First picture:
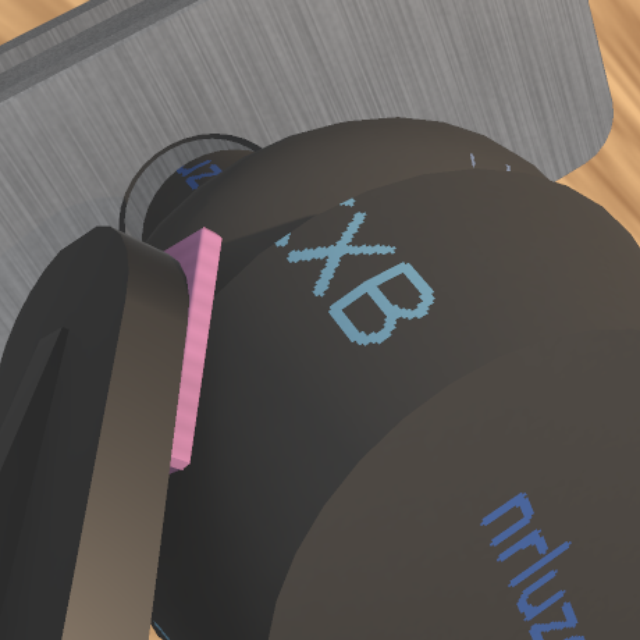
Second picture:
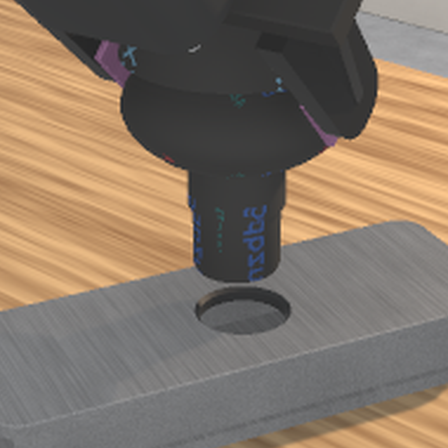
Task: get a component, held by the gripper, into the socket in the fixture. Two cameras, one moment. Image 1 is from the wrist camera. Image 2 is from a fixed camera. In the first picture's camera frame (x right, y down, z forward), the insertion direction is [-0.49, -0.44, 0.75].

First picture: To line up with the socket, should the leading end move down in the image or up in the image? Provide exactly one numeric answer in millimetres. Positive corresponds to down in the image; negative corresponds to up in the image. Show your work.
Leading end at (225, 228), socket at (209, 219)
Gap along the axis ≈ 10.8 mm
Pushed straight in, it lands at (198, 197)
Its miss has a component of 24.5 px up in the image
Scale that way ≈ 7.16 px/mm
Offset = 24.5 / 7.16 = 3.4 mm
Final answer: +3.4
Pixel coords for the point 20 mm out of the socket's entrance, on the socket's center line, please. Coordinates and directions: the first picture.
(263, 282)
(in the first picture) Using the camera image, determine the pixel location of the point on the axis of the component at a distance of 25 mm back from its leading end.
(304, 318)
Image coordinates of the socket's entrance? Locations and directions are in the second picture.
(242, 309)
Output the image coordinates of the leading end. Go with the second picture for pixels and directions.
(236, 263)
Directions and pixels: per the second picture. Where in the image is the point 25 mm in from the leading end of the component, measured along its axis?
(236, 166)
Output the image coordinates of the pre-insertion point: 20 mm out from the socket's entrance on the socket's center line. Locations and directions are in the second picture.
(243, 235)
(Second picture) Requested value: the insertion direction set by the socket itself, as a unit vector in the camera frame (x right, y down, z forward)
[0.02, 0.82, 0.57]
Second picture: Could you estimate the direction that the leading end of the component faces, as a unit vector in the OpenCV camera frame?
[0.02, 0.82, 0.57]
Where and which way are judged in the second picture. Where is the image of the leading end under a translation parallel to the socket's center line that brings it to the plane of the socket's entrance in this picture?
(236, 302)
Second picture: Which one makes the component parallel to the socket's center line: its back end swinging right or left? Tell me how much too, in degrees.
0°
